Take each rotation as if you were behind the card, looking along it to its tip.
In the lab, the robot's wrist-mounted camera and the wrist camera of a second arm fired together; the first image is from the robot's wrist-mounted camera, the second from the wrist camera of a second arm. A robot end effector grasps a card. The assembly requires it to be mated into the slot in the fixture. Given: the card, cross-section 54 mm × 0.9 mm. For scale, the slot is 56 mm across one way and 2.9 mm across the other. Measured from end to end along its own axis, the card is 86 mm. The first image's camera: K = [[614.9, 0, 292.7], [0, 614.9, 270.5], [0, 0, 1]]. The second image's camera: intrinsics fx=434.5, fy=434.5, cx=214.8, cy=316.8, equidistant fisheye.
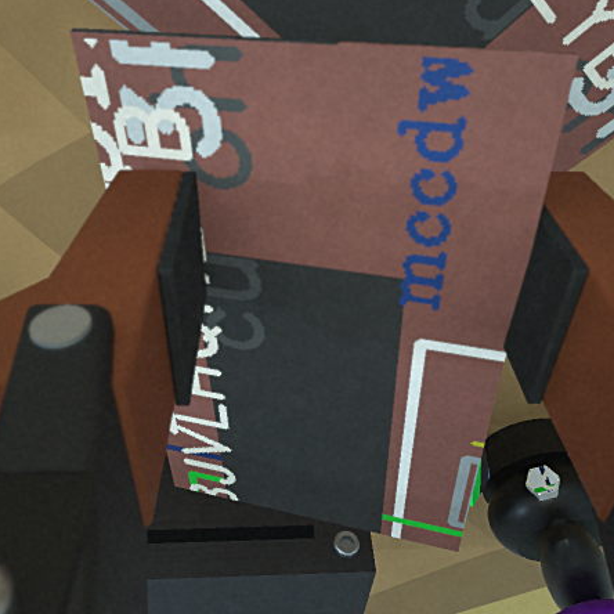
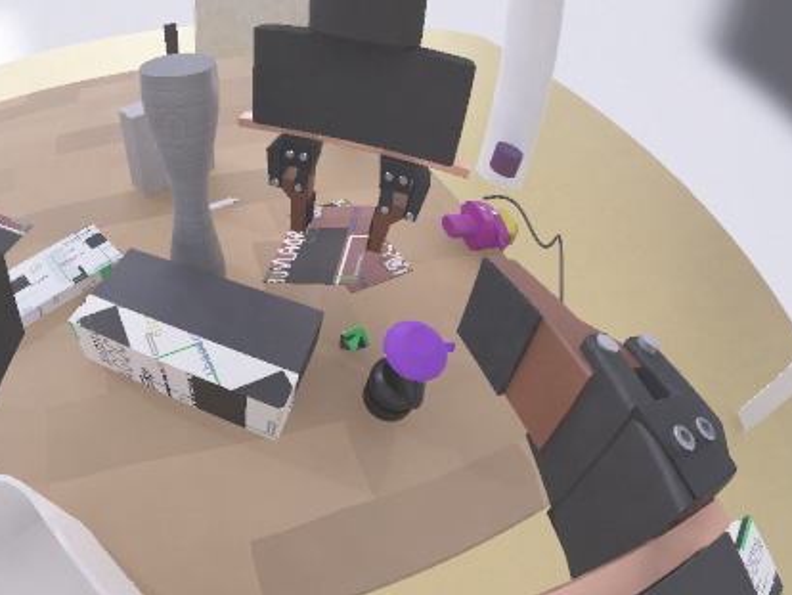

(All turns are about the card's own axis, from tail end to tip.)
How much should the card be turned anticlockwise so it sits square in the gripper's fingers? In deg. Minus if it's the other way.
16
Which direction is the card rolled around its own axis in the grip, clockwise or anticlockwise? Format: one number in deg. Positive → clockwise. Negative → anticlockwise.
16
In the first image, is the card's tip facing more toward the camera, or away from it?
away
